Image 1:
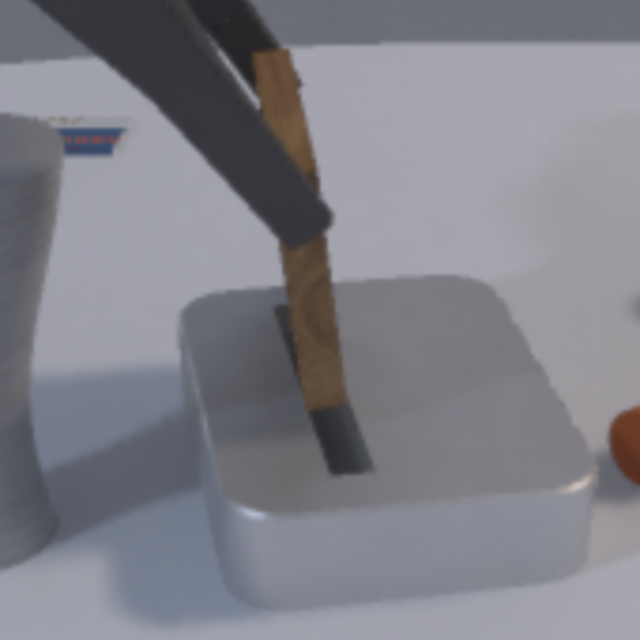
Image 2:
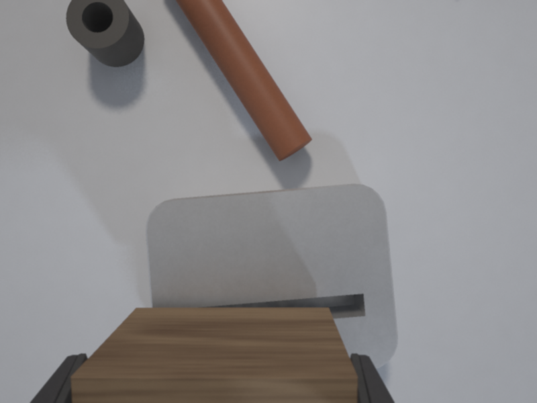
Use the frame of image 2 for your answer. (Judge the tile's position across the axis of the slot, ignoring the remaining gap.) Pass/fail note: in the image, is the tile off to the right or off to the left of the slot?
Off to the left

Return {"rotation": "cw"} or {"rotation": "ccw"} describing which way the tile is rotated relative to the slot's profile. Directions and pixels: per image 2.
{"rotation": "cw"}

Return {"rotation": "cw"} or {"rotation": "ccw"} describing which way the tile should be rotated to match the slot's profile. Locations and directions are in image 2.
{"rotation": "ccw"}

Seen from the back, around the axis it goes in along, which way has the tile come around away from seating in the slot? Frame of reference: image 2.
Clockwise

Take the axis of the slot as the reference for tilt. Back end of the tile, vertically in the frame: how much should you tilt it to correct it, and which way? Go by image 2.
7°, up

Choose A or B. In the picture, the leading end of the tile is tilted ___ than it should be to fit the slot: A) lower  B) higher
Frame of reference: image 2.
B

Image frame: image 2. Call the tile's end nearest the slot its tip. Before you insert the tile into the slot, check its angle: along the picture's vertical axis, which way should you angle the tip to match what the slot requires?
Down
